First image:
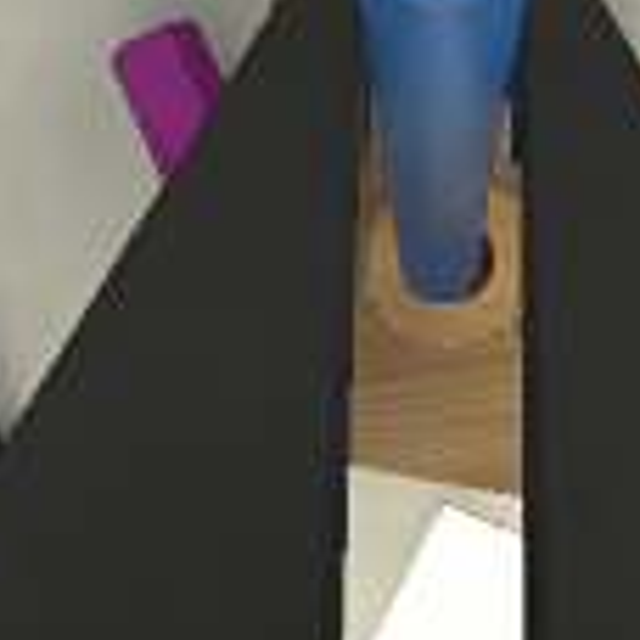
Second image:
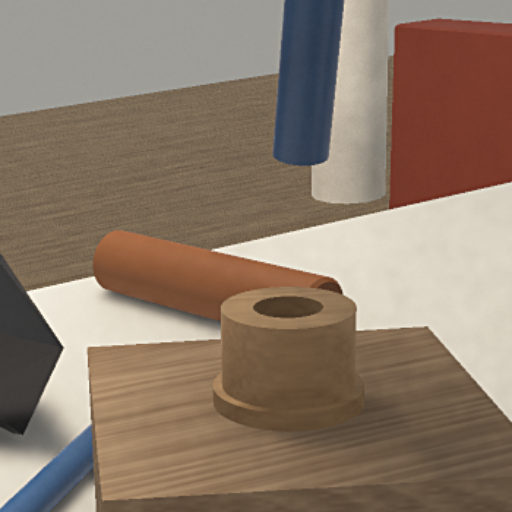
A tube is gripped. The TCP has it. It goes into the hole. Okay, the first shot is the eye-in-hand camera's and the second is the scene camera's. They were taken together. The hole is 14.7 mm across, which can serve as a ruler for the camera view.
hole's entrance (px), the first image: (452, 259)
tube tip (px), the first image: (438, 267)
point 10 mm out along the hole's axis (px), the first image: (453, 262)
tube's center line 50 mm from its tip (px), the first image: (439, 201)
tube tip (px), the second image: (300, 155)
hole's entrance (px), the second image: (288, 306)
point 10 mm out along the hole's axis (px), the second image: (288, 261)
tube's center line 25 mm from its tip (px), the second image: (311, 34)
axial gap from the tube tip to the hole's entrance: 32.3 mm
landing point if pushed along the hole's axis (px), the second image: (299, 305)
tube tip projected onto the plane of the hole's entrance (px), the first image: (437, 259)
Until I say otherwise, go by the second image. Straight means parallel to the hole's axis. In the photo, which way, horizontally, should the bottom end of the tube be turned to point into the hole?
Right
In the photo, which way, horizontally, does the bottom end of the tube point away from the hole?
Left
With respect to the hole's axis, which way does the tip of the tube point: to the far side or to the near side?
far side
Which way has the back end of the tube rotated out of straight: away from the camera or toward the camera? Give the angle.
Toward the camera, 10°
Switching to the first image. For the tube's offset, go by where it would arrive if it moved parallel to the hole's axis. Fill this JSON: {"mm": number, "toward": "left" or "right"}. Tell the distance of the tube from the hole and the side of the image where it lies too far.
{"mm": 2.6, "toward": "left"}
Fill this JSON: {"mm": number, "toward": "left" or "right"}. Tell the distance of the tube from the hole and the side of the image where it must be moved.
{"mm": 2.6, "toward": "right"}
